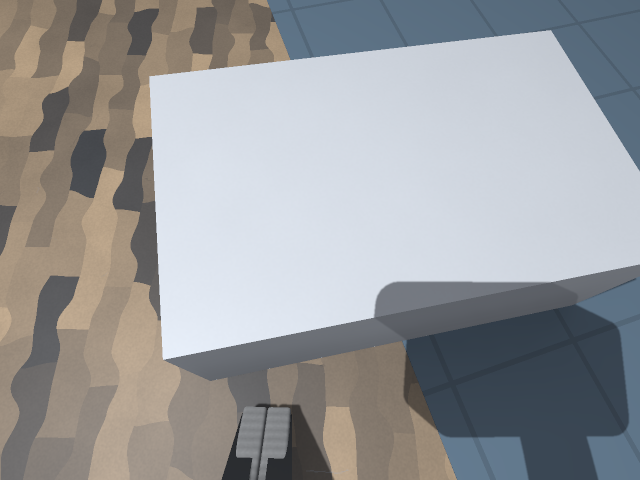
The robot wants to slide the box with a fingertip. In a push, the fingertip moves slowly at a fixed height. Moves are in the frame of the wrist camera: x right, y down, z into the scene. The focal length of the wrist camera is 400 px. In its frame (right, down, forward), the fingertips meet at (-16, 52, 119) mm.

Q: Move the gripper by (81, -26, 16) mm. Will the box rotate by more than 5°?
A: No
